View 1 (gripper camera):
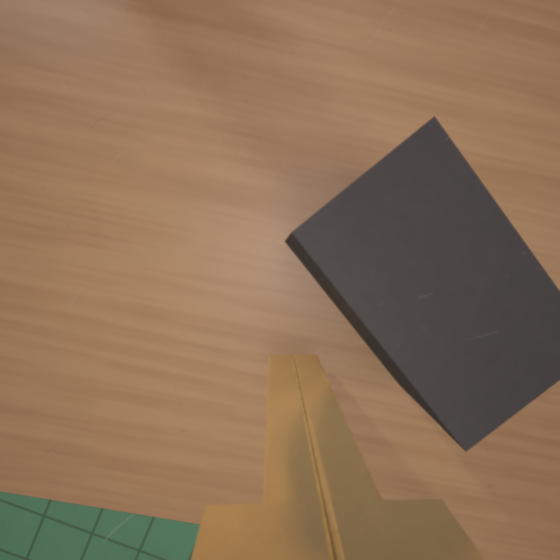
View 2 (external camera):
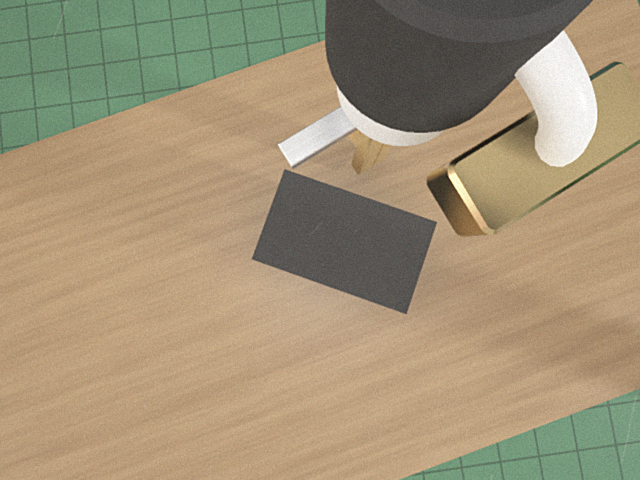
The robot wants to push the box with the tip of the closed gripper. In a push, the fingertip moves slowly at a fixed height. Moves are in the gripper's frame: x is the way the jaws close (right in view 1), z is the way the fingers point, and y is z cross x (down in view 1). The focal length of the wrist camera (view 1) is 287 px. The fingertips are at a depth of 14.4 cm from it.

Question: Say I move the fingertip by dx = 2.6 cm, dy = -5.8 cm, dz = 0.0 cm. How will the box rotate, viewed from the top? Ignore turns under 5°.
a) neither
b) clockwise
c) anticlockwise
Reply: b

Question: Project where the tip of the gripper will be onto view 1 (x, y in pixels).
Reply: (345, 248)

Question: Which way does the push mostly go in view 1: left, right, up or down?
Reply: up

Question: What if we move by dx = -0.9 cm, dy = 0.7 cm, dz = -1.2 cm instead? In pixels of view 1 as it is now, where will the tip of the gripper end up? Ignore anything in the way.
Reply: (274, 388)
